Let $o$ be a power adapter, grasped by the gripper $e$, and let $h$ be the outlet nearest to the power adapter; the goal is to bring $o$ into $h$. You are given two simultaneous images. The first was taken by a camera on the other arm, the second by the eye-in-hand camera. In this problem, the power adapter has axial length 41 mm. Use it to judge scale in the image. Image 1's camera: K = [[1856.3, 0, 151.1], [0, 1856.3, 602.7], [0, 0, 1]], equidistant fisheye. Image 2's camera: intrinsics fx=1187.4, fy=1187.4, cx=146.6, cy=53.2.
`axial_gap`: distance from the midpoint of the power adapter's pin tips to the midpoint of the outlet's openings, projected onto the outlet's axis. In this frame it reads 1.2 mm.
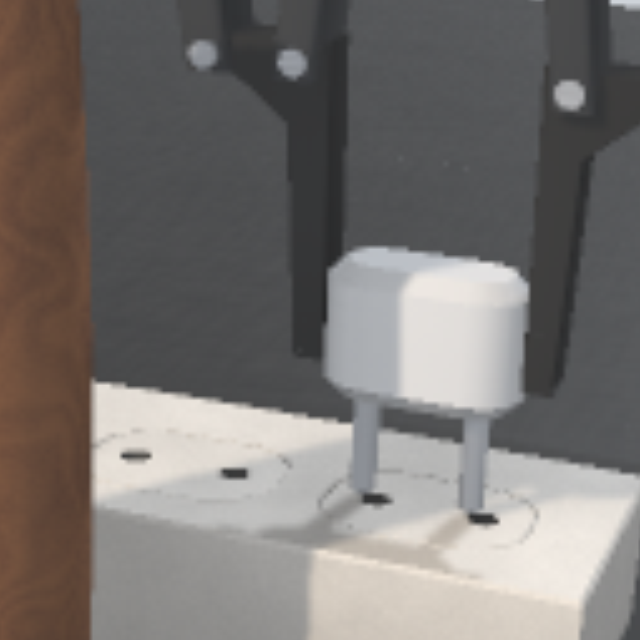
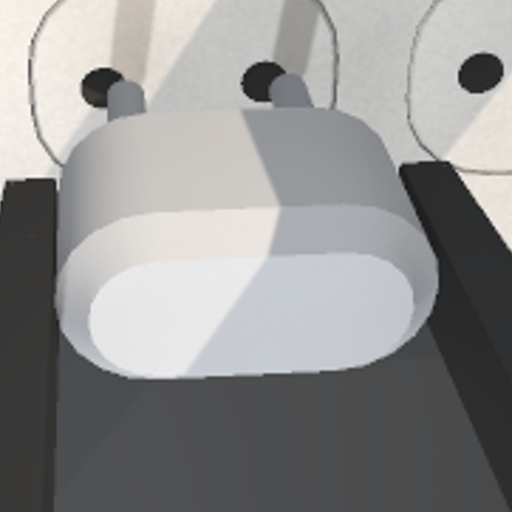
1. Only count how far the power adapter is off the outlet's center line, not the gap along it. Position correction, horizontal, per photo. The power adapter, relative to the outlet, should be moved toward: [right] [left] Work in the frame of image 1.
Right
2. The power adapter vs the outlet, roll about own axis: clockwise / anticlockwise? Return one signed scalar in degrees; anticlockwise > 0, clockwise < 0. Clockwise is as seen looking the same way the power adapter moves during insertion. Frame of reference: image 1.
0
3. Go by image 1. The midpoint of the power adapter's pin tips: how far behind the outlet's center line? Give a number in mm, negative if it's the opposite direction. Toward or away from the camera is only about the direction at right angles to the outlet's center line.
0.9
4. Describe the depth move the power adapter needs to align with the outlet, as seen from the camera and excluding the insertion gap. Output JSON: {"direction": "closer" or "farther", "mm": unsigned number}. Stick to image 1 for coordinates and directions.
{"direction": "closer", "mm": 0.9}
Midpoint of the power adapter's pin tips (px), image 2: [206, 91]
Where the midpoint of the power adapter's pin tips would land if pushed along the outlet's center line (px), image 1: [415, 505]
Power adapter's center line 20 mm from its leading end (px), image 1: [424, 388]
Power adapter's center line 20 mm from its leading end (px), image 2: [225, 182]
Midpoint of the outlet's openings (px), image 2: [184, 85]
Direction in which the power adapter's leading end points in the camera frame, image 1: [-0.01, 0.89, 0.45]
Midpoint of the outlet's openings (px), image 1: [428, 509]
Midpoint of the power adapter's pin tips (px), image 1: [415, 499]
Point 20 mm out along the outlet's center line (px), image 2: [199, 178]
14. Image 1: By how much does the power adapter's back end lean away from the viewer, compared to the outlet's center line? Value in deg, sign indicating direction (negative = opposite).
-1
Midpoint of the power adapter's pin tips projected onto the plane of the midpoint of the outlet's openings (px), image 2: [205, 86]
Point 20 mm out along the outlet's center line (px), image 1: [438, 397]
